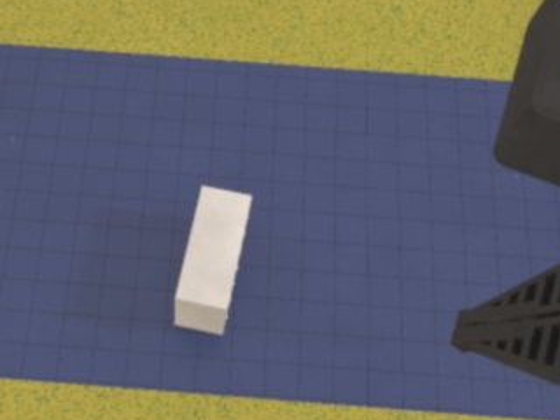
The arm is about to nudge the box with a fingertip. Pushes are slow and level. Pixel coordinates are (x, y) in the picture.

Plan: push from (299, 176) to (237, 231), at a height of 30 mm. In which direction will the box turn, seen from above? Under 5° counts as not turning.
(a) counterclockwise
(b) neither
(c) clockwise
a
